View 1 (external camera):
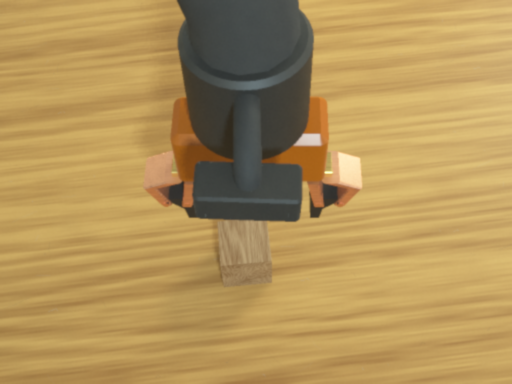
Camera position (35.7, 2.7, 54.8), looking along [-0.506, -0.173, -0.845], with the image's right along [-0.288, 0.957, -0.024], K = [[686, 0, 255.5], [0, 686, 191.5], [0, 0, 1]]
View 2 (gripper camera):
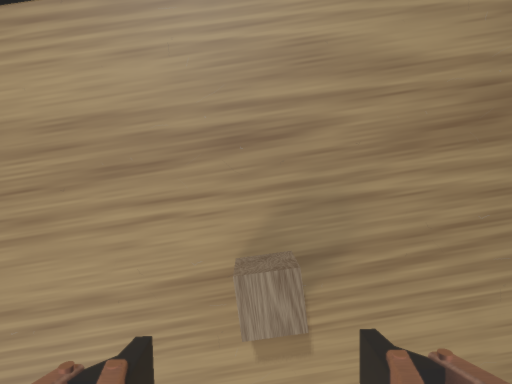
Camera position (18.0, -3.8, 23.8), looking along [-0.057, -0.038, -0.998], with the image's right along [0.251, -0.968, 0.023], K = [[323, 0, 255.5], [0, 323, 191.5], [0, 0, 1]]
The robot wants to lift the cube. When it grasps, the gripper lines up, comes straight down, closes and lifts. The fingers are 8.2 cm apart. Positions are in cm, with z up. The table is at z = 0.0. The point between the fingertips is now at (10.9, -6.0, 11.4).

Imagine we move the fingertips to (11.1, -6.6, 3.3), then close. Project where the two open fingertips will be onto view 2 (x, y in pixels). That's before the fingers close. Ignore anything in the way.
(200, 288) and (326, 285)

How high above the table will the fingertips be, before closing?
3.3 cm

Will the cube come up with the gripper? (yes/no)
yes

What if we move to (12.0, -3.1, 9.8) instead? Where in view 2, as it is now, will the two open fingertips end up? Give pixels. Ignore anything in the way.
(107, 302) and (293, 296)

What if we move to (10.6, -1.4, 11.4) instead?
(37, 343) and (247, 336)

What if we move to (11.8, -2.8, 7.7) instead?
(118, 289) and (280, 284)

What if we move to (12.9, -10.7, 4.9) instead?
(270, 286) and (407, 282)

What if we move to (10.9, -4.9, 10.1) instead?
(139, 340) and (327, 334)

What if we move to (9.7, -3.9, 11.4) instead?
(94, 379) and (301, 372)

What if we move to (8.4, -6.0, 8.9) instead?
(156, 381) and (328, 375)
